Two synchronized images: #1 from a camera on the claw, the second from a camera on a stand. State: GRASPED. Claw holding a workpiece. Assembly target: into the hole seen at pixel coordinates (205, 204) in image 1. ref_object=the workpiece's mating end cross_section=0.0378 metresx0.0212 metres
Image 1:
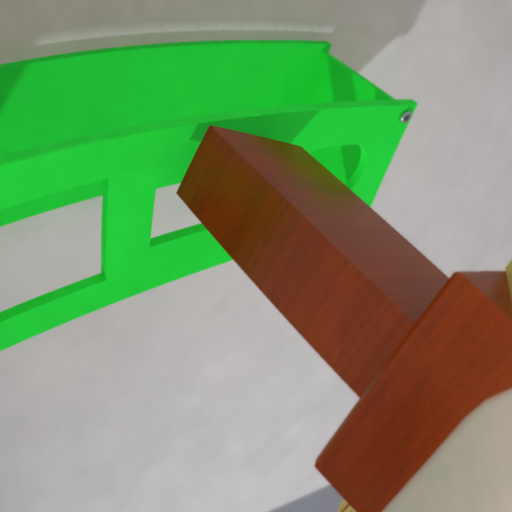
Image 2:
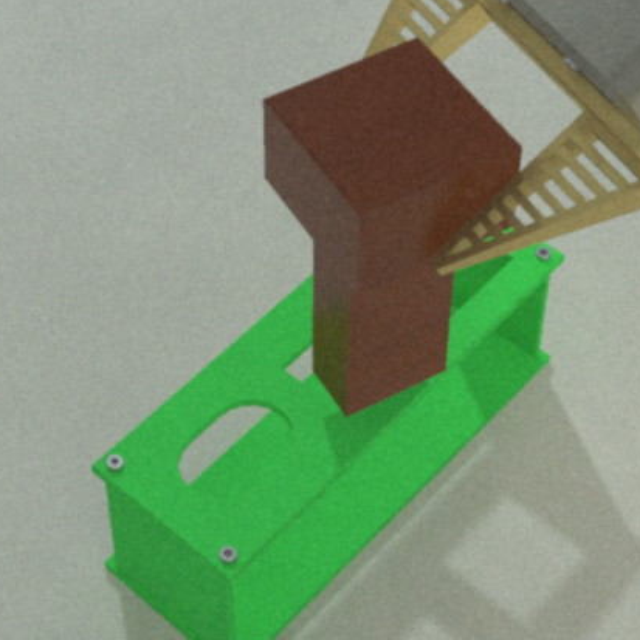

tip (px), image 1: (241, 167)
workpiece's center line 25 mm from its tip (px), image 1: (290, 215)
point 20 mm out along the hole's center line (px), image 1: (238, 241)
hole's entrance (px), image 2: (342, 350)
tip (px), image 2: (378, 370)
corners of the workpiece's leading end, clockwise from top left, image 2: (312, 370), (410, 326), (445, 370), (346, 417)
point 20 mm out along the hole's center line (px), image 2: (343, 312)
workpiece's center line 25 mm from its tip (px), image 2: (381, 322)
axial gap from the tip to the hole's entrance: 8.8 mm
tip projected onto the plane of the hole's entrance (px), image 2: (378, 387)
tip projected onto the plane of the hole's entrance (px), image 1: (226, 152)
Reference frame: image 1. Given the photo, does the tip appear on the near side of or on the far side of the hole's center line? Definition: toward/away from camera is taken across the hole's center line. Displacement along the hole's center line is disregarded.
near side
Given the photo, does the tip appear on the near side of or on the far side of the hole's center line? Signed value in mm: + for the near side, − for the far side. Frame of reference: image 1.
10.8
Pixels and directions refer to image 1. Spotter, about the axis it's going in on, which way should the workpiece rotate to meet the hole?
Counterclockwise
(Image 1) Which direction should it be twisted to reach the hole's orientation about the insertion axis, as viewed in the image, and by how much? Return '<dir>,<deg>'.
counterclockwise,19
